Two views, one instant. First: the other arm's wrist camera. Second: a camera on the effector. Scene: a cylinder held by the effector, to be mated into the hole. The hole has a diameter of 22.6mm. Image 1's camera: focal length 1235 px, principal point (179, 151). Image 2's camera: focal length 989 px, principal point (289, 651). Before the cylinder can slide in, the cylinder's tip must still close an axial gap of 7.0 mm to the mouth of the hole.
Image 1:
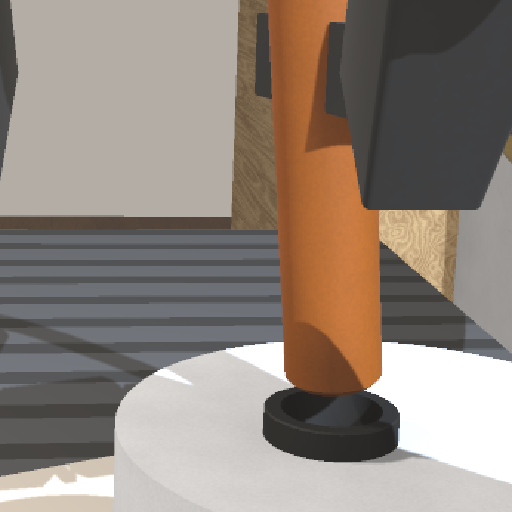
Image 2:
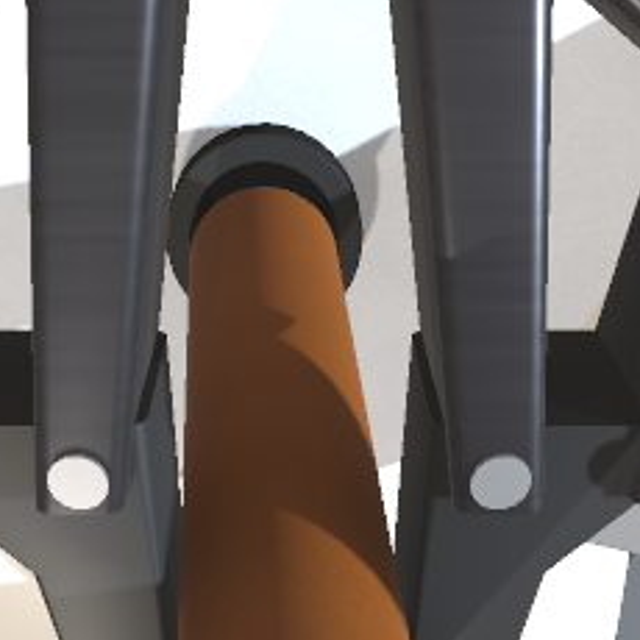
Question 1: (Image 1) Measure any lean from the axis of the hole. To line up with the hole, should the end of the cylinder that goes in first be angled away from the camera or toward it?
toward

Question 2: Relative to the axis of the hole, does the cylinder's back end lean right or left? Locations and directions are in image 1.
Left

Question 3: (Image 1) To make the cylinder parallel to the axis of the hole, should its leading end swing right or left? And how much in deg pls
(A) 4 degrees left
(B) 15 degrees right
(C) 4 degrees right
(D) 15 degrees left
A
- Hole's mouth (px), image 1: (331, 407)
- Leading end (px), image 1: (333, 377)
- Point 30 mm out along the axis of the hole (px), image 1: (338, 276)
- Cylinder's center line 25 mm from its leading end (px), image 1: (329, 271)
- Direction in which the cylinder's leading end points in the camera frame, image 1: [0.06, 0.96, 0.26]
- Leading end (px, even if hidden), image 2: (263, 257)
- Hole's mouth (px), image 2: (264, 242)
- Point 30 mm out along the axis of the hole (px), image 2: (259, 319)
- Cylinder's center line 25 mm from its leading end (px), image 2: (269, 347)
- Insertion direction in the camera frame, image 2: [0.00, -0.65, 0.76]
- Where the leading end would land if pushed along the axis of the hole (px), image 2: (263, 241)
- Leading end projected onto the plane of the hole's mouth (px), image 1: (331, 407)
